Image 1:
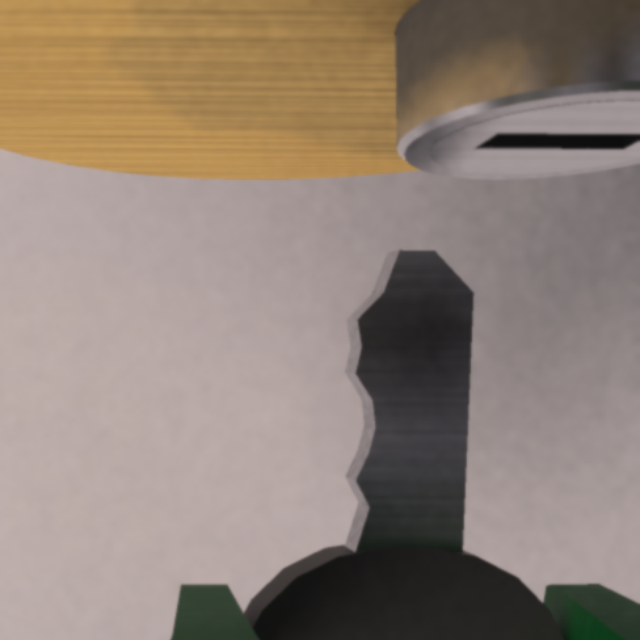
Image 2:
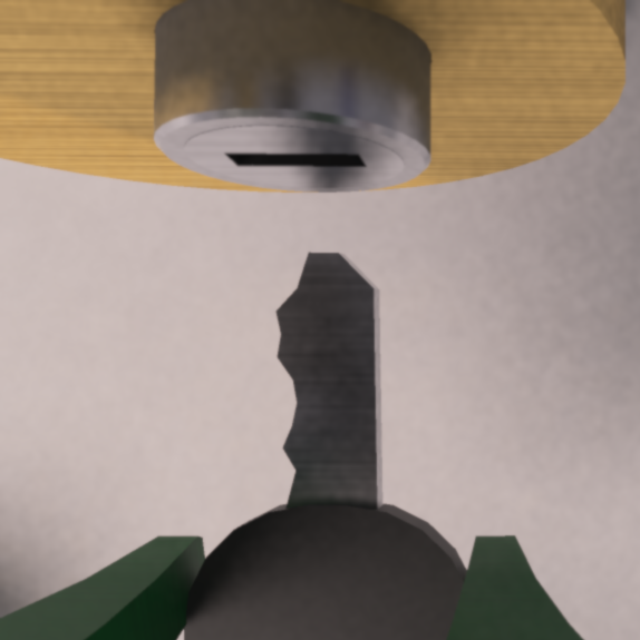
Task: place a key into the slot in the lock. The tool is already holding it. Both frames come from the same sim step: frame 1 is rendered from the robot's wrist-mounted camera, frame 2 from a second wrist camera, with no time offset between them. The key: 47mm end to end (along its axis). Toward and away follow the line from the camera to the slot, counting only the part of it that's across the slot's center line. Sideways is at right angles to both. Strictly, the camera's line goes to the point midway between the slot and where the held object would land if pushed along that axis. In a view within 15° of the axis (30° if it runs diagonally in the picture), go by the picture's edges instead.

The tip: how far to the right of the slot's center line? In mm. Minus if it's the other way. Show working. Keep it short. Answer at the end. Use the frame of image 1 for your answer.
Tip at (410, 251), slot at (561, 140)
Gap along the axis ≈ 2.8 mm
Pushed straight in, it lands at (410, 212)
Its miss has a component of 151.3 px to the left
Scale that way ≈ 16.66 px/mm
Offset = 151.3 / 16.66 = 9.1 mm
Answer: -9.1
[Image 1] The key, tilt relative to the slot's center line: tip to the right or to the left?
Right
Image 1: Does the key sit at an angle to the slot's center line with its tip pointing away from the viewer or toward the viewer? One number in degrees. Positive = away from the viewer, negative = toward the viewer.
-7
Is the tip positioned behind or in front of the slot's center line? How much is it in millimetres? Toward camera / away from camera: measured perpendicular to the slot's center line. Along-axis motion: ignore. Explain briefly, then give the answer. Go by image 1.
Image 1: tip at (410, 251), slot at (561, 140)
Image 2: tip at (326, 253), slot at (297, 159)
Let g be the gap along the axis, d the offset away from image 1's camera, and s the offset to the right in image 1
s ≈ -9.1 mm
In image 1 it looks 6.6 mm out along the axis: 0.97 g + 0.26 d + 0.02 s = 6.6
In image 2 it looks 2.5 mm across the axis (right is positive): 0.62 d + 0.78 s = 2.5
Solving: g = 2.8 mm, d = 15.5 mm
Answer: Behind, 15.5 mm
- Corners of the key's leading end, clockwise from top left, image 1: (387, 252), (399, 250), (434, 250), (421, 252)
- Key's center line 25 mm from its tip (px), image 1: (398, 589)
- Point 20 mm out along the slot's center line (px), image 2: (294, 452)
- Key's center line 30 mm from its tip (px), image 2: (334, 596)
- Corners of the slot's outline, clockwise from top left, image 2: (223, 152), (358, 153), (367, 166), (237, 165)
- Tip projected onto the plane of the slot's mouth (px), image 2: (327, 220)
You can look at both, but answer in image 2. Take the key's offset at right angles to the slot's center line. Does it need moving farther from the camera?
No.
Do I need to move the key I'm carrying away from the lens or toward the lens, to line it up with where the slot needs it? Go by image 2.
I need to move it toward the lens.
